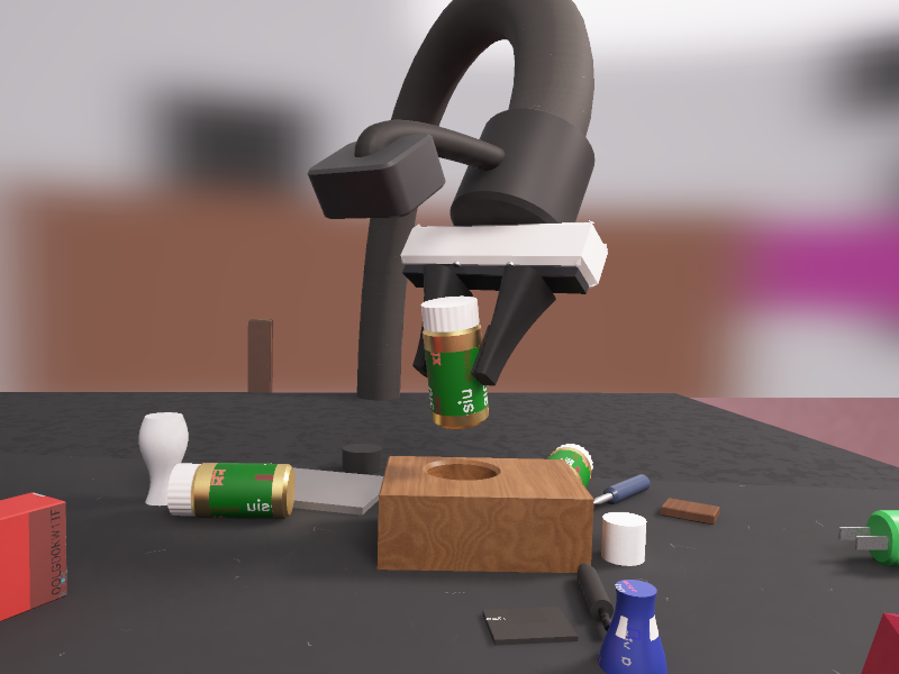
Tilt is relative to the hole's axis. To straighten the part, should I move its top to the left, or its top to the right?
Top to the right
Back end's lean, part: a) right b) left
b
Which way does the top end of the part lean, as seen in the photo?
Left
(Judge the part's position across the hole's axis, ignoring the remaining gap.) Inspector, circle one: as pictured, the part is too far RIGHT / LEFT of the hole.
Left
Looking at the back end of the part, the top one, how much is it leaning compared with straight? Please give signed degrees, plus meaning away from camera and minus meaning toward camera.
-9°
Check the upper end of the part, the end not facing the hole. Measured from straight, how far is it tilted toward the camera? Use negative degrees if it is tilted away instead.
9°
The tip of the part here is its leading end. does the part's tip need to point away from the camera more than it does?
no
